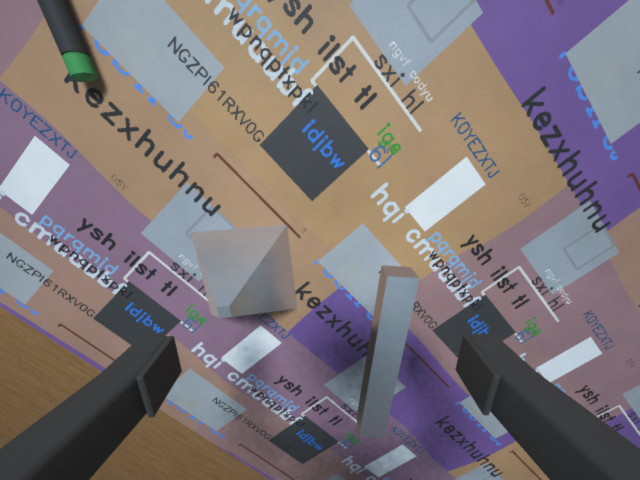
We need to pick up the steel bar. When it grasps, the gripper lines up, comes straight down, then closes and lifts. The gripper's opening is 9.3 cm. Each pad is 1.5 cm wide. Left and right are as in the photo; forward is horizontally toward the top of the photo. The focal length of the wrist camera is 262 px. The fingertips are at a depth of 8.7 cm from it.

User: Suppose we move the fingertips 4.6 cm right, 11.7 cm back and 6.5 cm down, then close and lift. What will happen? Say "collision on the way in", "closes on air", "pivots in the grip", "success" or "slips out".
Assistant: success

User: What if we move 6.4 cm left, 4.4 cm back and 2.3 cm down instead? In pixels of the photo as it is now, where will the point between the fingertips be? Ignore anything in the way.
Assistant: (182, 391)

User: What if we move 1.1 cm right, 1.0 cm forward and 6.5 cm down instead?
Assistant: (338, 251)
